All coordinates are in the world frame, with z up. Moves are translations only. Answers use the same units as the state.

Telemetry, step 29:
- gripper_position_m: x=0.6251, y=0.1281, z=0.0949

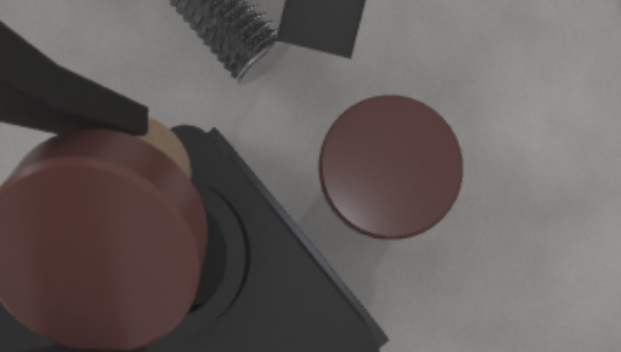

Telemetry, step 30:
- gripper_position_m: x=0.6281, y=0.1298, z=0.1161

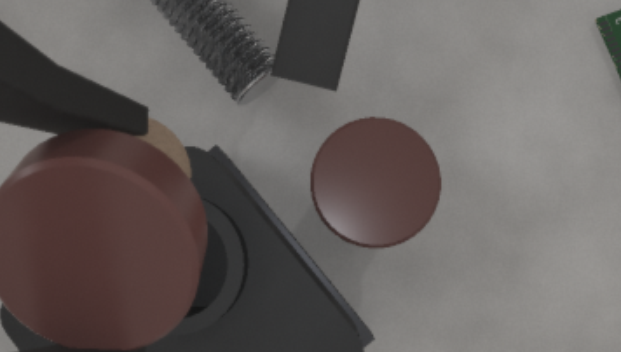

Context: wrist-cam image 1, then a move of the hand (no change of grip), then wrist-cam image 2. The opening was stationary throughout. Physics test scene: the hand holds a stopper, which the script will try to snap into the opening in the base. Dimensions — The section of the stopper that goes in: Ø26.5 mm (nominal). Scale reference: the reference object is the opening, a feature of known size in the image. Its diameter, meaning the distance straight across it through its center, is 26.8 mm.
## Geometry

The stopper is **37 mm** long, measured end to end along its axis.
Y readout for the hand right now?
0.1298 m
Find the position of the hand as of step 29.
x=0.6251, y=0.1281, z=0.0949
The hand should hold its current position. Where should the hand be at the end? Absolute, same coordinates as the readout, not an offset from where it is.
x=0.6281, y=0.1298, z=0.1161
